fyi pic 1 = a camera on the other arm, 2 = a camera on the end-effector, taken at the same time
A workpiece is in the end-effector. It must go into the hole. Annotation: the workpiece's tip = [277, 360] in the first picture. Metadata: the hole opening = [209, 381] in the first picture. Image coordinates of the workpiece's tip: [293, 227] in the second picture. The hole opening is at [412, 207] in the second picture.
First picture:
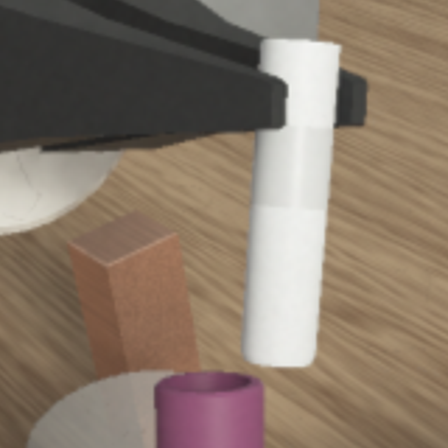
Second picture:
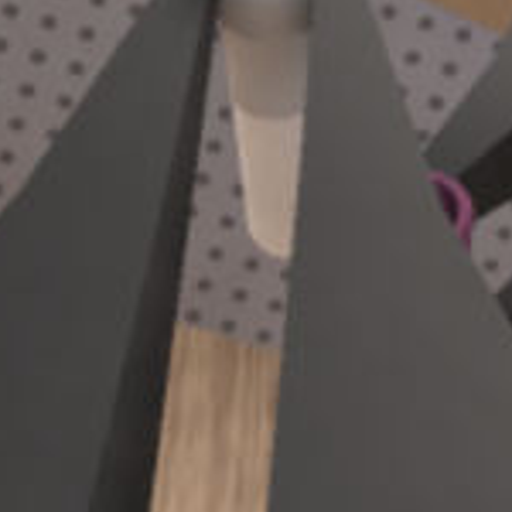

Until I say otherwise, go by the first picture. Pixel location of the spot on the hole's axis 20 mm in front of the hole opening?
[206, 189]
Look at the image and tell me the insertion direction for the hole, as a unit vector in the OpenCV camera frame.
[0.01, 0.97, 0.24]
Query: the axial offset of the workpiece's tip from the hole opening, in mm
0 mm
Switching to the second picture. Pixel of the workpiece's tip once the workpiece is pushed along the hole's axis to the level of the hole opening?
[293, 230]
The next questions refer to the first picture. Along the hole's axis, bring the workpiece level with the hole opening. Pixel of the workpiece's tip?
[277, 364]
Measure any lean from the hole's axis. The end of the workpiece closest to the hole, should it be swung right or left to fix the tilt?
It should be swung right.
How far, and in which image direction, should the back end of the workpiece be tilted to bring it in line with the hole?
4° to the left
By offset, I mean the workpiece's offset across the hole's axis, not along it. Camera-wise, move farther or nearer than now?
Nearer
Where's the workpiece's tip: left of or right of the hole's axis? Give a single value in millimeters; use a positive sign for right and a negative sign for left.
7
